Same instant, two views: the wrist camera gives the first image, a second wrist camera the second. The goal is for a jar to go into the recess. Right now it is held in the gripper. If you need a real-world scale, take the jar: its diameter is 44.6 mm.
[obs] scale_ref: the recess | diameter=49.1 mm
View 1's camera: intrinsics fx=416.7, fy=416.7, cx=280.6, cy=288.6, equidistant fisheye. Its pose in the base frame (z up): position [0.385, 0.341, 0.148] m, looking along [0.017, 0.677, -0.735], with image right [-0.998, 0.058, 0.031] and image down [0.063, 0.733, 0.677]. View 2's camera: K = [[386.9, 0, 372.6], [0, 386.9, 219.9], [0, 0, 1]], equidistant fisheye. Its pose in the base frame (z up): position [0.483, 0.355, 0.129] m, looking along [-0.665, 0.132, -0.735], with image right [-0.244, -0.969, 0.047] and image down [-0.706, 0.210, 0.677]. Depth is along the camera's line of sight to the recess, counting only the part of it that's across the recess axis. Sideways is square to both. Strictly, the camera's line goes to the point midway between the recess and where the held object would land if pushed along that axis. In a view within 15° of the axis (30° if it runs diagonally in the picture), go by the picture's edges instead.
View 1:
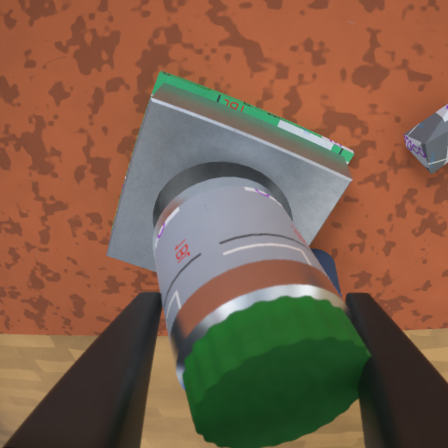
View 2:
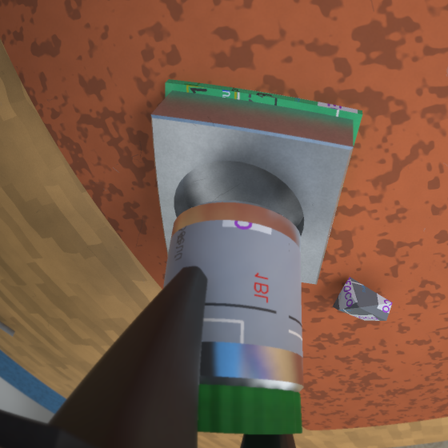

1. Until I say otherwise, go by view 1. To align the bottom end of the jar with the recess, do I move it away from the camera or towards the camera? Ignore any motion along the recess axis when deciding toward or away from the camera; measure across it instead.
Away

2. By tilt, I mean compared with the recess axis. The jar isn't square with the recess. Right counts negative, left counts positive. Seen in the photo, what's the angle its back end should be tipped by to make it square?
17°
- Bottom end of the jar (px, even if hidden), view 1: (219, 235)
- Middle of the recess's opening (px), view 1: (222, 225)
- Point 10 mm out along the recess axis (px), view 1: (219, 242)
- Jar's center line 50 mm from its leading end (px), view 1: (265, 350)
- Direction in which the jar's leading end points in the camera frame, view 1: [-0.33, -0.65, 0.69]
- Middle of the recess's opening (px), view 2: (237, 217)
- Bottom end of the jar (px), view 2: (236, 232)
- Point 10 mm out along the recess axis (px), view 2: (231, 237)
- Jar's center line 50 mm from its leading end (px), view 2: (229, 380)
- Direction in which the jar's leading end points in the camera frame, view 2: [-0.09, -0.86, 0.50]
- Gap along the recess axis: 8.2 mm
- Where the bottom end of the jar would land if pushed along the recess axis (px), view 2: (241, 216)
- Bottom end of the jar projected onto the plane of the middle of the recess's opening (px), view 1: (221, 221)

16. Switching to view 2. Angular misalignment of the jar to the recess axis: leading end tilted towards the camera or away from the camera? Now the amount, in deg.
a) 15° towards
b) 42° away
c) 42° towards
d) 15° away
a

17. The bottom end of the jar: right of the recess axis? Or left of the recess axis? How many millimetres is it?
Right, 1.4 mm

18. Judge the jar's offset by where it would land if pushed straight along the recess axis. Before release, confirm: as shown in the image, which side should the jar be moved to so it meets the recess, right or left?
Left
